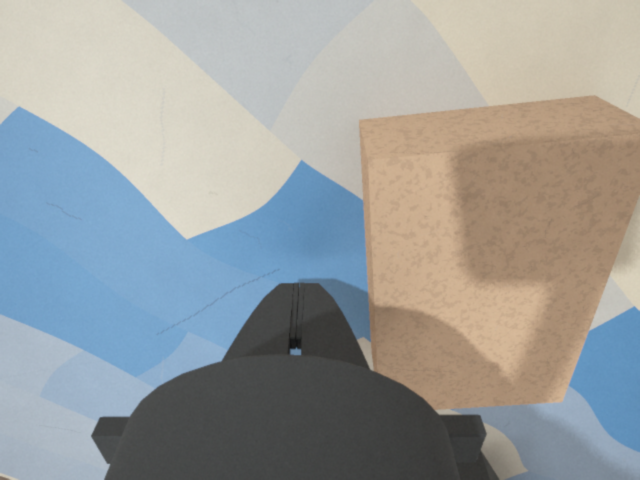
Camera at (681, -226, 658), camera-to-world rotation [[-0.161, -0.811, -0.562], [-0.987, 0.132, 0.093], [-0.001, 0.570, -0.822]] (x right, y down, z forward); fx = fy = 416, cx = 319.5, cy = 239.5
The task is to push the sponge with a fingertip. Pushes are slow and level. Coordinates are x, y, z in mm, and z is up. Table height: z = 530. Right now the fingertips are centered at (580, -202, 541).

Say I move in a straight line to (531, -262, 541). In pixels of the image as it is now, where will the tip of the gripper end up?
(459, 356)

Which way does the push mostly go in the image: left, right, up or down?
right

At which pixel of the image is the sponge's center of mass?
(471, 276)

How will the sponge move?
It slides, and turns counterclockwise by about 35° (seen from above).

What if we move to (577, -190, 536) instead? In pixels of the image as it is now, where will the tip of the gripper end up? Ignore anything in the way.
(271, 291)
